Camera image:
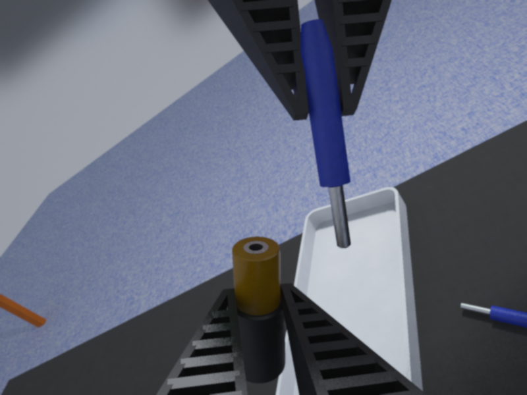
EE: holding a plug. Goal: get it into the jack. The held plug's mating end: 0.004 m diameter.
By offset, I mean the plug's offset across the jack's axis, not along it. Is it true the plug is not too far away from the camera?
Yes

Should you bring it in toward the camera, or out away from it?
Out away from it

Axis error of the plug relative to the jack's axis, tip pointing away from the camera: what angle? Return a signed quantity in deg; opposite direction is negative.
-10.2

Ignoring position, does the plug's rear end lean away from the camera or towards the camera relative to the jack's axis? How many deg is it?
10.2 degrees away

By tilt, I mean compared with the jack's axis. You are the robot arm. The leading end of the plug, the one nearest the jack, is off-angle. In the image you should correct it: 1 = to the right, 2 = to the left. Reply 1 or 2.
2
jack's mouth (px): [255, 247]
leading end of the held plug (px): [344, 246]
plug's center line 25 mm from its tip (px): [331, 157]
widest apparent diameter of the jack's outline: 14 px
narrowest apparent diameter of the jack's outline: 7 px
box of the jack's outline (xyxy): [248, 243, 263, 251]
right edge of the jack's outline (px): [263, 247]
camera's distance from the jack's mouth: 10.9 cm
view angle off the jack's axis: 60.1 degrees
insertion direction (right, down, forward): [0.02, 0.93, 0.37]
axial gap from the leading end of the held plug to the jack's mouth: 3.2 mm
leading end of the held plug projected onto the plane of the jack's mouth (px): [343, 256]
